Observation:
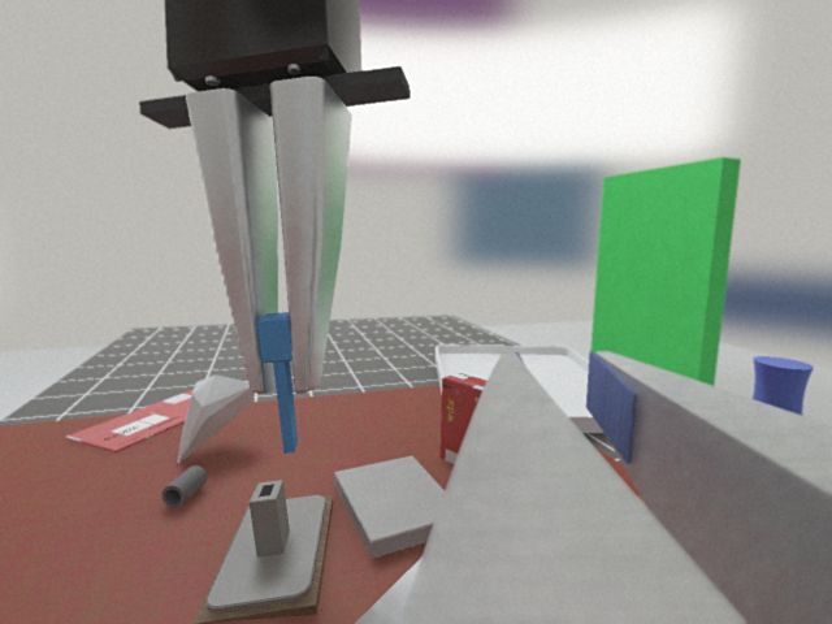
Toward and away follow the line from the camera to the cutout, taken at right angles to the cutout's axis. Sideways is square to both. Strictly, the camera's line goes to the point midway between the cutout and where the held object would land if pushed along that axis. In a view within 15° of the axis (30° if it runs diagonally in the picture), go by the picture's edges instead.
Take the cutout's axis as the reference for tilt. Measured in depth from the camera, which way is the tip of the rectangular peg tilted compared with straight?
Away from the camera
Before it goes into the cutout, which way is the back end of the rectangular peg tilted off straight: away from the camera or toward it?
The back end is tilted 2° toward the camera.
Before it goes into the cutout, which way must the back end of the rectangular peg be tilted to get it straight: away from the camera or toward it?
The back end must be tilted 2° away from the camera.
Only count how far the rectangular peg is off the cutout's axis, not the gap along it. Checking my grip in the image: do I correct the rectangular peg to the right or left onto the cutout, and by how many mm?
Left, 11.8 mm
